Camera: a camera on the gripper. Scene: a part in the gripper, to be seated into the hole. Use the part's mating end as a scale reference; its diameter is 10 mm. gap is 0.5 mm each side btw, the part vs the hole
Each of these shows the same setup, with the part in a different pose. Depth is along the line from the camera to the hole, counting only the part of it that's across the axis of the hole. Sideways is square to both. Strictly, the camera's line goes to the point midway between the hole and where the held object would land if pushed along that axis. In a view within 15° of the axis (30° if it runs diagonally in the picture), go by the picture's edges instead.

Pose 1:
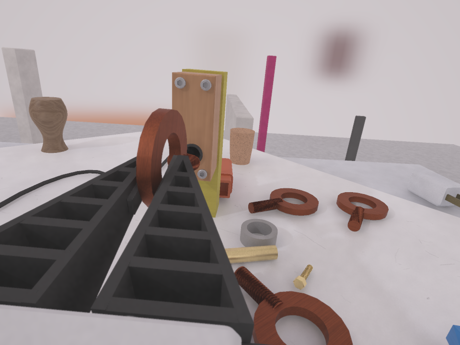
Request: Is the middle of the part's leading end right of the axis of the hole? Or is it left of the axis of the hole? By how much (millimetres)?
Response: 2.5 mm right
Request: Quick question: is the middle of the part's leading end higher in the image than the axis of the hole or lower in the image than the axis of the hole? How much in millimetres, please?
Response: 2.4 mm lower
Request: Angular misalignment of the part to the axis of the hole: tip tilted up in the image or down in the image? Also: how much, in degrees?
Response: 21° down
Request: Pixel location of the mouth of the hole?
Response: [191, 154]
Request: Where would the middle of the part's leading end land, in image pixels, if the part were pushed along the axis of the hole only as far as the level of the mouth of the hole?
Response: [195, 158]

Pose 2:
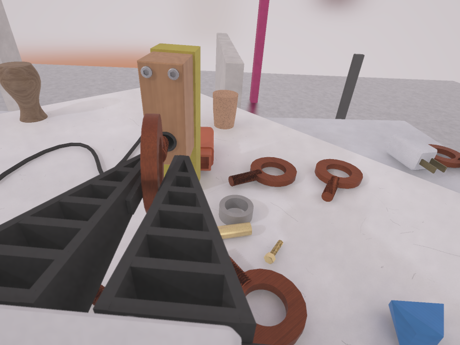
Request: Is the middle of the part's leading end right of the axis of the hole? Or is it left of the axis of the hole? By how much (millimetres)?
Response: 2.6 mm left
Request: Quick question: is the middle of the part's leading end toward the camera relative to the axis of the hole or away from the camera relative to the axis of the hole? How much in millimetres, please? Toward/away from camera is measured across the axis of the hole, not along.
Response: 4.4 mm toward
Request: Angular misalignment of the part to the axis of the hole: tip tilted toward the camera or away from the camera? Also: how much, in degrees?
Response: 20° away
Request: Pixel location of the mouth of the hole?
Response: [165, 142]
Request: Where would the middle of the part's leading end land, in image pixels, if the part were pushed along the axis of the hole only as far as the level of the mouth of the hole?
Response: [164, 135]

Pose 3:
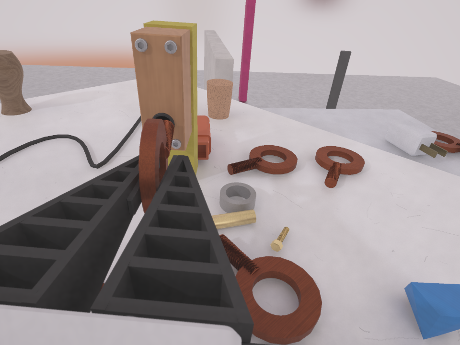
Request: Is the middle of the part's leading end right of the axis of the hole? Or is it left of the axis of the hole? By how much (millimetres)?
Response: 2.4 mm right
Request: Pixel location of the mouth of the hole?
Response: [162, 124]
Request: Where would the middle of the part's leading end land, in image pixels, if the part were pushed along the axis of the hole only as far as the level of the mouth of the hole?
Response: [167, 124]

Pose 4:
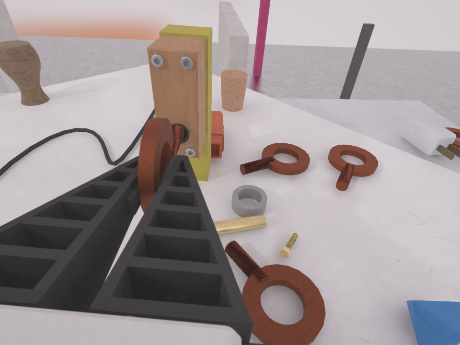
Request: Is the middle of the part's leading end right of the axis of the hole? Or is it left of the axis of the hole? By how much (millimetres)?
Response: 1.4 mm left
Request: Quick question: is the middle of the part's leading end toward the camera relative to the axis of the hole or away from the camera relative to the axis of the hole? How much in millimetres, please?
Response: 3.6 mm toward
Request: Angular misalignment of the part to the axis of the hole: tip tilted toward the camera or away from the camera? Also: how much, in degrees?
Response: 11° away
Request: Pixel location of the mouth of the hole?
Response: [177, 134]
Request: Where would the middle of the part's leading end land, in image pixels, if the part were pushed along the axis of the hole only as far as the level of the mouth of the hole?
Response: [177, 129]

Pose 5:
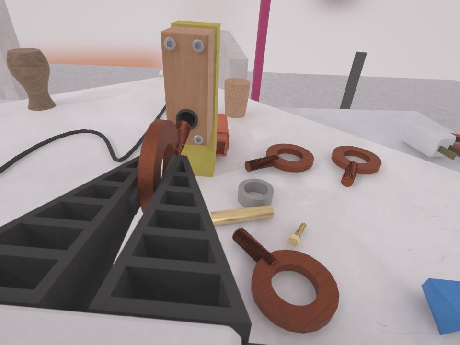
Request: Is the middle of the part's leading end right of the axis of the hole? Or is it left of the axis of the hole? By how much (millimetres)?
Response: 0.0 mm
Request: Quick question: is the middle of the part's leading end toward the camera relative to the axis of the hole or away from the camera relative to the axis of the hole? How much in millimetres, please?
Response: 0.0 mm
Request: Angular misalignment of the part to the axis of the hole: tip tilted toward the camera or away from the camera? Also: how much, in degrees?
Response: 0°
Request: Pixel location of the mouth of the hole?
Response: [186, 120]
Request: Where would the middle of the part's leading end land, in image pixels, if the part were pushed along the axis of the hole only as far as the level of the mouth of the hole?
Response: [186, 120]
